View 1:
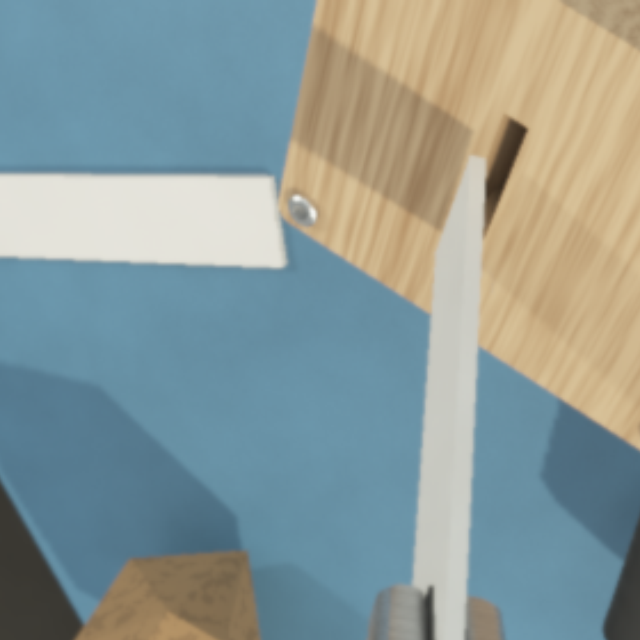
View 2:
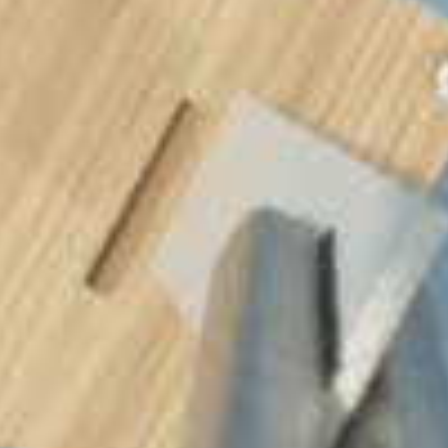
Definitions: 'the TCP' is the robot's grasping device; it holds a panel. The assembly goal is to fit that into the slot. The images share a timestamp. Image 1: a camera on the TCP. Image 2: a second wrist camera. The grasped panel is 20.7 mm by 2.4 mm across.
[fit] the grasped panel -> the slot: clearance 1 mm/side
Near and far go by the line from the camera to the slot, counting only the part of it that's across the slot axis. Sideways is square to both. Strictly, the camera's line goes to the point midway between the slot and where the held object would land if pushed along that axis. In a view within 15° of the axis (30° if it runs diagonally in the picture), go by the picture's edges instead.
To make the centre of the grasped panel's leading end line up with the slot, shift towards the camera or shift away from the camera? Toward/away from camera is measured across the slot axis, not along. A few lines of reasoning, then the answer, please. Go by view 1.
View 1: tip at (459, 206), slot at (493, 179)
View 2: tip at (203, 179), slot at (146, 197)
Let g be the gap along the axis, d the offset away from view 1's camera, and s the offset to the right in view 1
s ≈ -1.0 mm
In view 1 it looks 6.5 mm out along the axis: 0.66 g + 0.75 d = 6.5
In view 2 it looks -5.0 mm across the axis (down is positive): -0.99 d - 0.16 s = -5.0
Solving: g = 3.9 mm, d = 5.2 mm
Final answer: Towards
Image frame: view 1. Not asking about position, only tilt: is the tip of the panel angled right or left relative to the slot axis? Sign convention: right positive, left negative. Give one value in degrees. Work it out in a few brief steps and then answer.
Tip at (459, 206)
50 mm back along its center line: (444, 468)
If it were straight, that would be at (283, 397)
The difference has a component of 165.7 px right
At about 7.32 px/mm, that's 165.7 / 7.32 = 22.6 mm
Its back end leans asin(22.6 / 50) = 27° that way, so its tip points left
Final answer: -27
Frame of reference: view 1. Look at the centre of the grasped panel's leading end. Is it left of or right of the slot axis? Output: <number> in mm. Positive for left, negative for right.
+1.0
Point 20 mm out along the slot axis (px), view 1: (430, 248)
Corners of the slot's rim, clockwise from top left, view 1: (503, 112), (528, 128), (484, 239), (461, 225)
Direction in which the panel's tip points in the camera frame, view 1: [0.06, -0.88, 0.47]
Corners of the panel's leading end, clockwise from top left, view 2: (238, 88), (258, 98), (168, 270), (148, 260)
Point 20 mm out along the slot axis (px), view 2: (244, 265)
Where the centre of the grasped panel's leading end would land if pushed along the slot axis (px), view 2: (184, 167)
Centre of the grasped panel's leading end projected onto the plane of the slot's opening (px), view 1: (471, 193)
